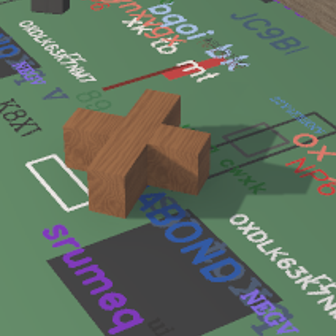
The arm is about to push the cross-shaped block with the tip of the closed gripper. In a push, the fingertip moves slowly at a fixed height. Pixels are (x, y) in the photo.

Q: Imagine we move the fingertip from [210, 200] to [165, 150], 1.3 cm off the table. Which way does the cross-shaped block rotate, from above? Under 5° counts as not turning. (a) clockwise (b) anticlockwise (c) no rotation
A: b
